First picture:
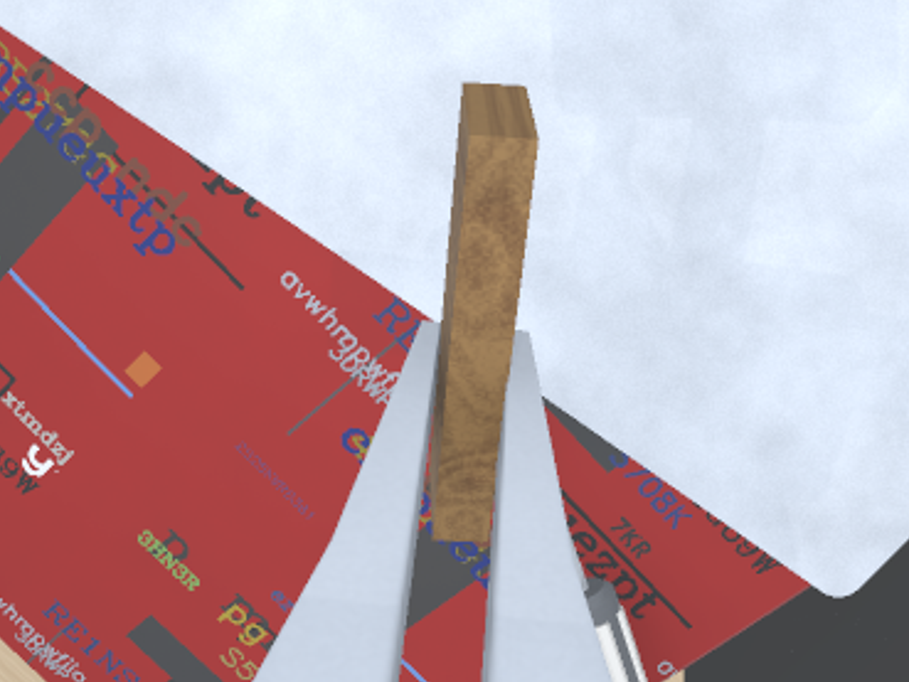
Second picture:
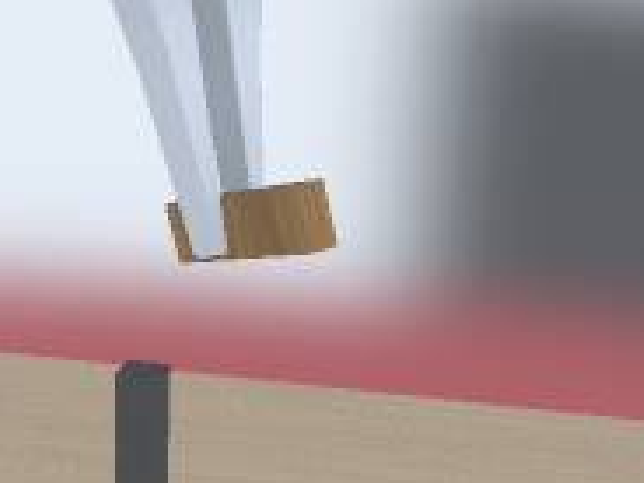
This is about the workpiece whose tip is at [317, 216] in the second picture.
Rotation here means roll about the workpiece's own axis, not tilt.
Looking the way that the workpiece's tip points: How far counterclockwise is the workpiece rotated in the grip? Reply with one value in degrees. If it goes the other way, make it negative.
-7
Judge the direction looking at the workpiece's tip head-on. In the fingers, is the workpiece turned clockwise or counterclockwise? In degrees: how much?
Counterclockwise, 7°
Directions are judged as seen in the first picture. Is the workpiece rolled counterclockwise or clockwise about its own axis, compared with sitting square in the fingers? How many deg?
Counterclockwise, 7°
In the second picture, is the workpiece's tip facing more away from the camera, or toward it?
Toward
